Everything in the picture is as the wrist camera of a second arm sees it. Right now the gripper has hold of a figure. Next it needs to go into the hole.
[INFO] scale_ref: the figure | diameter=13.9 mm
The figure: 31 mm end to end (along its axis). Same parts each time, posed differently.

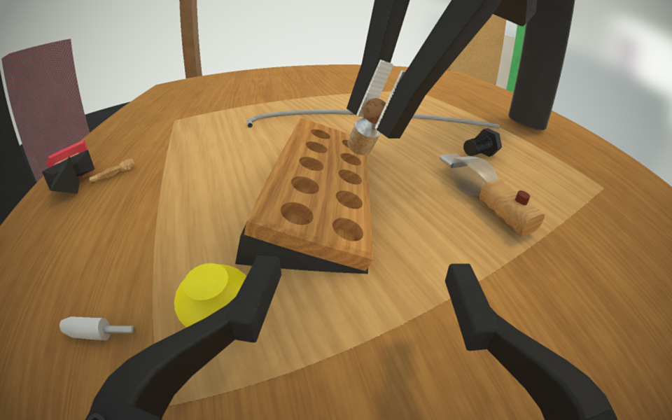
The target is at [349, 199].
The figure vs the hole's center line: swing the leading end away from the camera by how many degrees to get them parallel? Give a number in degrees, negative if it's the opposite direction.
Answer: -20

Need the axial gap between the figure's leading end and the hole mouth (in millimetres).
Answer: 29

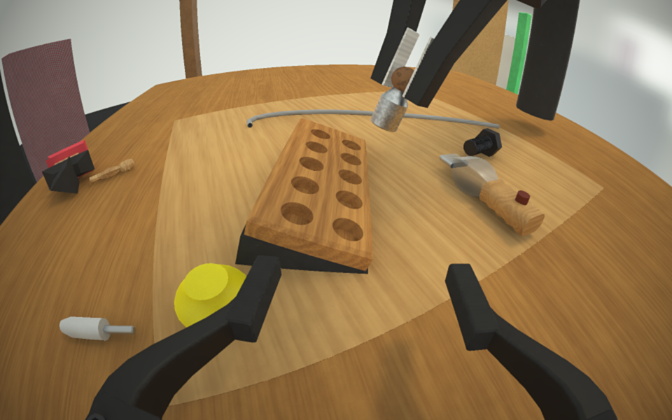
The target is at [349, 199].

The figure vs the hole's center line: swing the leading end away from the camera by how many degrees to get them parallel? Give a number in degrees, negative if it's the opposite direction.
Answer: 0

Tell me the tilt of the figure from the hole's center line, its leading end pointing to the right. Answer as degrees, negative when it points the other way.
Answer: 0

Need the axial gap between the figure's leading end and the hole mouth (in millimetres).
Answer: 47

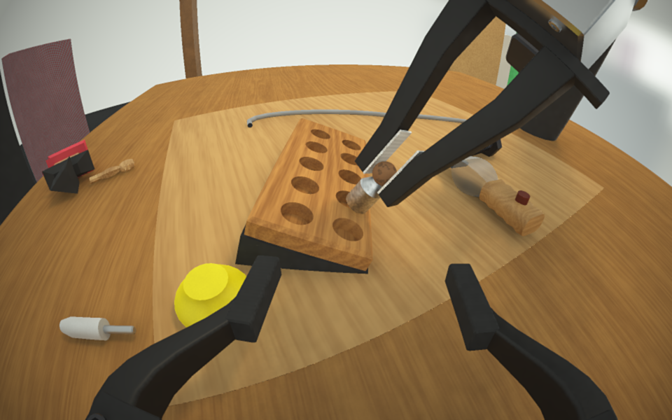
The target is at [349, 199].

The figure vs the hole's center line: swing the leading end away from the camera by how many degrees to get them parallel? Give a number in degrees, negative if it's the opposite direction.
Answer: -4

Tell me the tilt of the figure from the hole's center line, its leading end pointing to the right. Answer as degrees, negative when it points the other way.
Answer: -14

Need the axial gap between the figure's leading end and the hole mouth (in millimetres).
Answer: 3

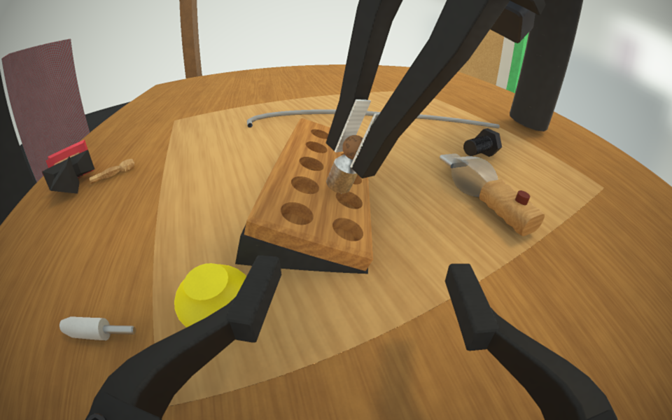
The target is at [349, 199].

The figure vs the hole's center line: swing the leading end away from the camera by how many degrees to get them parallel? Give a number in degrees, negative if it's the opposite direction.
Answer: -5

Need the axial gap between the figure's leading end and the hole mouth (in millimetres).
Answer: 7
